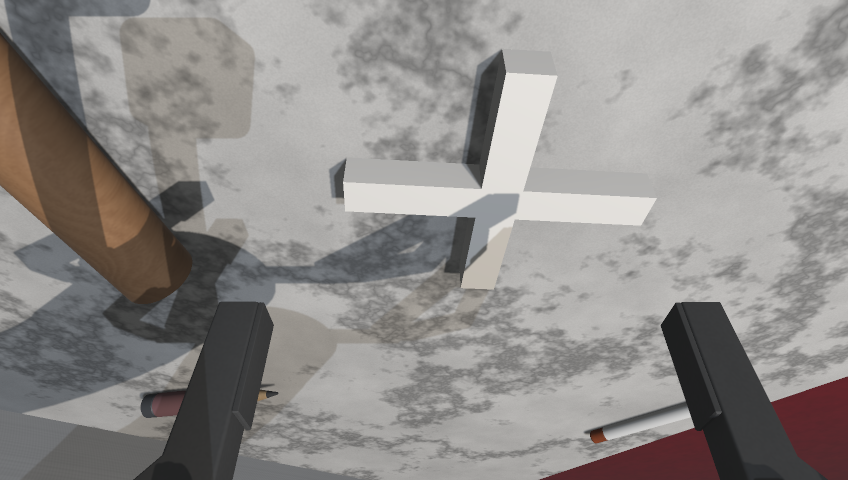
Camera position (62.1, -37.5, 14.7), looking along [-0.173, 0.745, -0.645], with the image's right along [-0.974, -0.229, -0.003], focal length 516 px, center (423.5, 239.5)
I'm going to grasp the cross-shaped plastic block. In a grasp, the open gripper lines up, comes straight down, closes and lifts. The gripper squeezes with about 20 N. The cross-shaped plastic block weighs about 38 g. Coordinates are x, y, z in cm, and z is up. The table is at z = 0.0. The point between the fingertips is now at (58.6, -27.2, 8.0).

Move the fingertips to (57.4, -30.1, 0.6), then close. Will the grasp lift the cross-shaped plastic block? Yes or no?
Yes

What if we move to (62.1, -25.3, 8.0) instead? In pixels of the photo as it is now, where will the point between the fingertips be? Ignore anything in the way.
(319, 334)

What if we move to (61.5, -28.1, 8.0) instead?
(354, 276)

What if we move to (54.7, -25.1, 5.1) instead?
(560, 286)

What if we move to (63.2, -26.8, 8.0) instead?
(274, 297)
